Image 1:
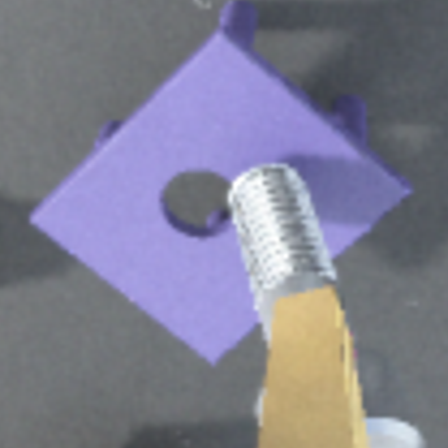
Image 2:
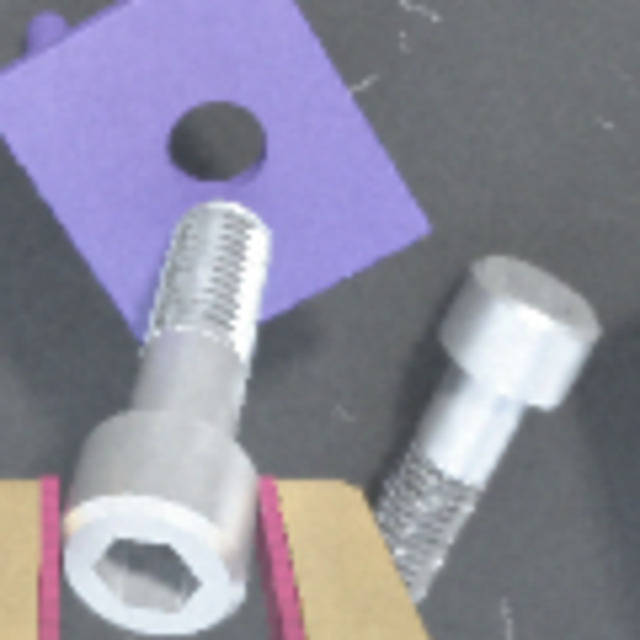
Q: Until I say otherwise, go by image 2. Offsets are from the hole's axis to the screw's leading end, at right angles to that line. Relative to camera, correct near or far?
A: Near
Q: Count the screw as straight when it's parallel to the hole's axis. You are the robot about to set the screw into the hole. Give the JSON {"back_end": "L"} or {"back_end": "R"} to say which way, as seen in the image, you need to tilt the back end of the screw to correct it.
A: {"back_end": "R"}
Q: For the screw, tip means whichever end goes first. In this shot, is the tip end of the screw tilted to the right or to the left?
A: It's tilted to the right.
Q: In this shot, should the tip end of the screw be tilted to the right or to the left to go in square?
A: It should be tilted to the left.
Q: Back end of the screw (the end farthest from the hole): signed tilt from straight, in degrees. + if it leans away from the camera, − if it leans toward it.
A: 9°
